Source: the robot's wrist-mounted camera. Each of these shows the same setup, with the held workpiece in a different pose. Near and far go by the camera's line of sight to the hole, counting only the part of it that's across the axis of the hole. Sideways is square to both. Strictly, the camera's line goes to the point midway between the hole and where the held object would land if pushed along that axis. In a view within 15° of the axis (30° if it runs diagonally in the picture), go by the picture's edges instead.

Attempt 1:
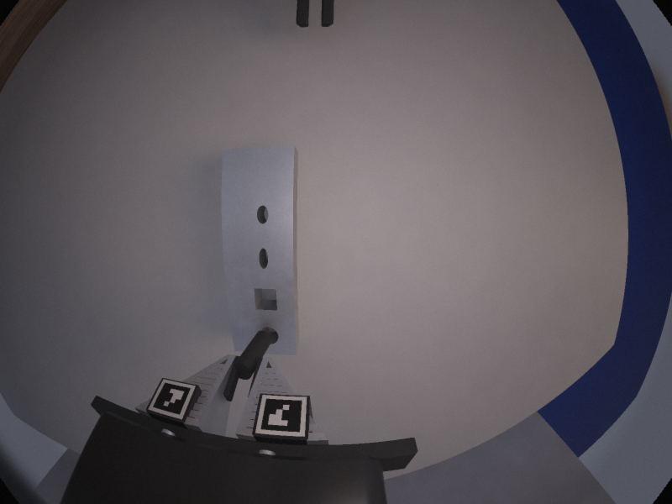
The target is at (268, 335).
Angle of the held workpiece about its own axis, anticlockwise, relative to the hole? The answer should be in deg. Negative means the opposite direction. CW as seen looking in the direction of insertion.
1
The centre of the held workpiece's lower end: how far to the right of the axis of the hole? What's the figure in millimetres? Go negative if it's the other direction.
-1.9
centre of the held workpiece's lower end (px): (263, 338)
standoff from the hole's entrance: 2.6 mm

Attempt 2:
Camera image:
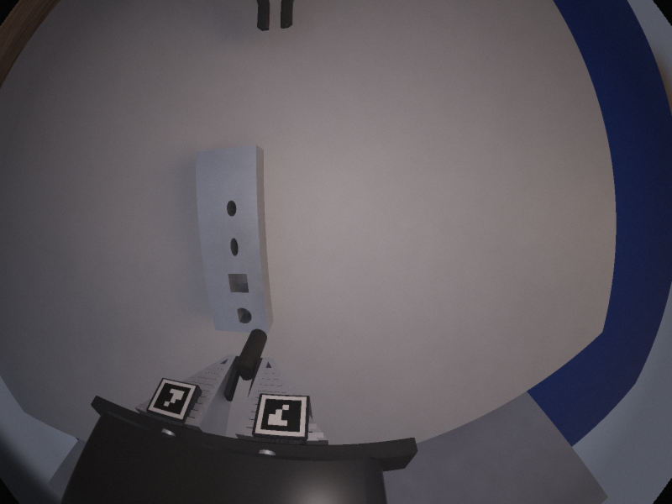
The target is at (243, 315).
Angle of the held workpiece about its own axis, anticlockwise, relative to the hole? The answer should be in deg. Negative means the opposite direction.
21
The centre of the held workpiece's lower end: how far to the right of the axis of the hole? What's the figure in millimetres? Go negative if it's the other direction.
12.8
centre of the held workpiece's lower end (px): (258, 336)
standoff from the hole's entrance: 18.6 mm

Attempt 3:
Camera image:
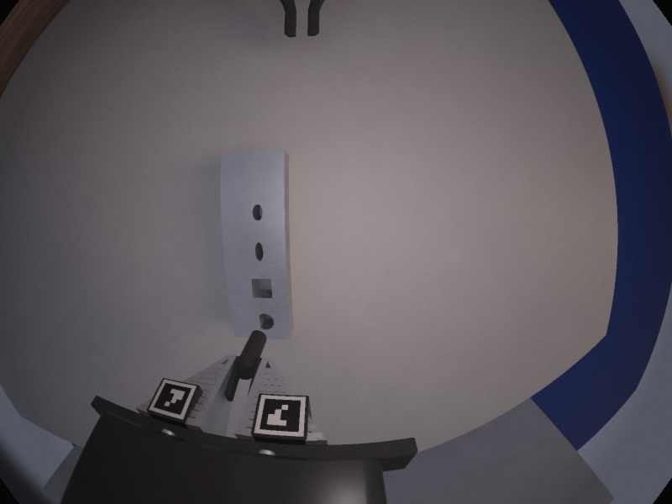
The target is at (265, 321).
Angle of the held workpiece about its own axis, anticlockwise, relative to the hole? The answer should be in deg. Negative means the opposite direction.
0
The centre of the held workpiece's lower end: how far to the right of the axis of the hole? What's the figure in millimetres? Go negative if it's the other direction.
0.2
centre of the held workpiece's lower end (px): (258, 337)
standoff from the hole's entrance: 17.4 mm

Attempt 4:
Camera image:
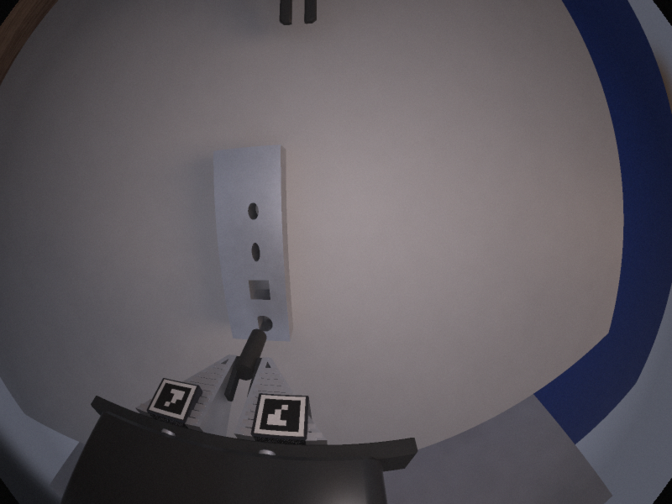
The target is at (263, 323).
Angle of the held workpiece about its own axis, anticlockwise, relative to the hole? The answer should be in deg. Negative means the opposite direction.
0
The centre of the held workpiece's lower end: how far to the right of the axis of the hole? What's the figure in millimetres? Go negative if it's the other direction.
0.0
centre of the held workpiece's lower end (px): (258, 336)
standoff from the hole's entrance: 13.2 mm

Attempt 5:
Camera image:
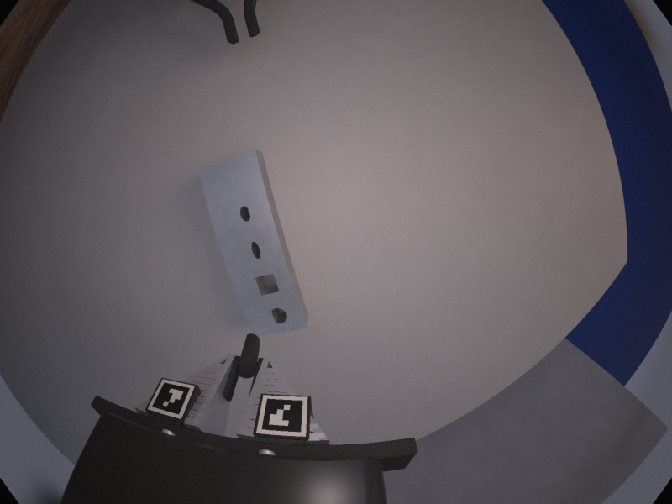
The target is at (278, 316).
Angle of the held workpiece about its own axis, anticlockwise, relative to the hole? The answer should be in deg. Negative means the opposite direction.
-22
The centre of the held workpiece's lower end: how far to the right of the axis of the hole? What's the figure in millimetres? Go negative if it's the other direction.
-8.4
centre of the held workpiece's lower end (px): (251, 341)
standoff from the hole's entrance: 23.6 mm
